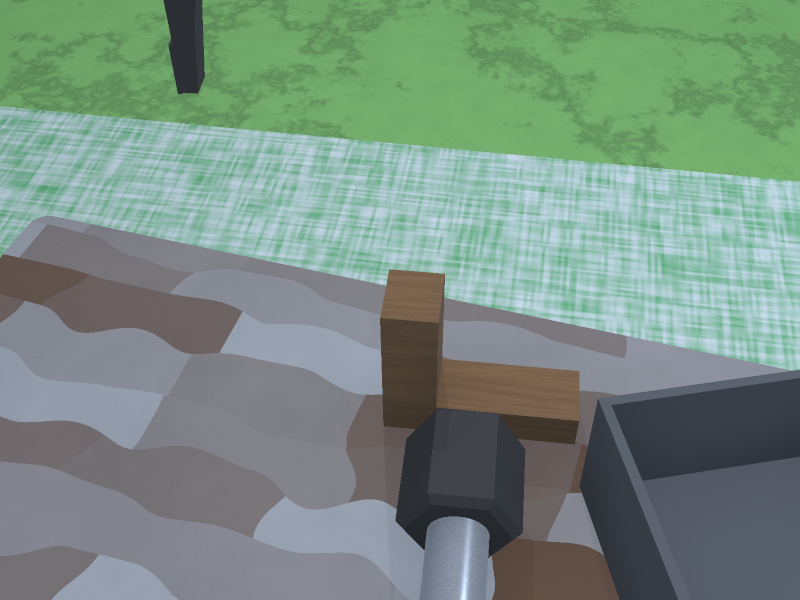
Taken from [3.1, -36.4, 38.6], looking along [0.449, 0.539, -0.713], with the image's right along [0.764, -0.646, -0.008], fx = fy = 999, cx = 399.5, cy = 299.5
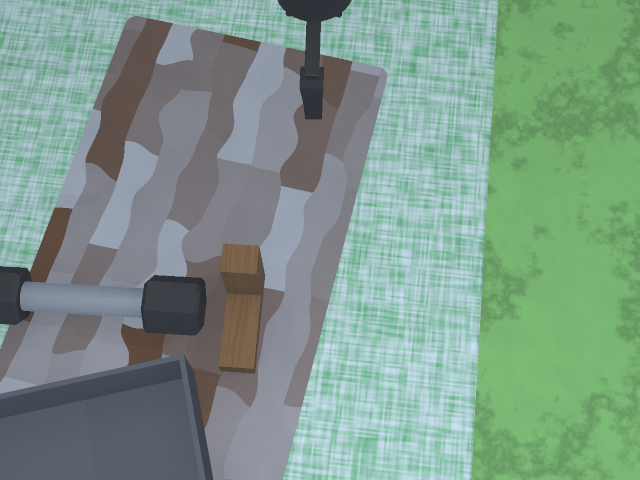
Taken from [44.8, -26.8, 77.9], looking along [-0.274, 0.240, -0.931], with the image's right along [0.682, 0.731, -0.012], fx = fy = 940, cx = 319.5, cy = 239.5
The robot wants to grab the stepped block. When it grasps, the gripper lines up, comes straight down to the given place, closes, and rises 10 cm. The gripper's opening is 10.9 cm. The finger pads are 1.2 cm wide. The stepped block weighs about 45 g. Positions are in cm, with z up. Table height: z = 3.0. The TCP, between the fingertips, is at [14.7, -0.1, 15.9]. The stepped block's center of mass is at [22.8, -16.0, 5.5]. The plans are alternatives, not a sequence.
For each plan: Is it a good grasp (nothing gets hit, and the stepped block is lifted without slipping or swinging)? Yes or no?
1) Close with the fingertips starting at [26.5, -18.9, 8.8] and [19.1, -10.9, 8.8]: Yes
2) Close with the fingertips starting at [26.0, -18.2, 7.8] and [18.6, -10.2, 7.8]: Yes
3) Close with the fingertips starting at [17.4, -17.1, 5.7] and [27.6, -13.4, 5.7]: Yes
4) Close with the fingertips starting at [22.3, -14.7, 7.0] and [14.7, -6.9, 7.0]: No
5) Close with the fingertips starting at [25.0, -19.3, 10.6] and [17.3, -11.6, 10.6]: No
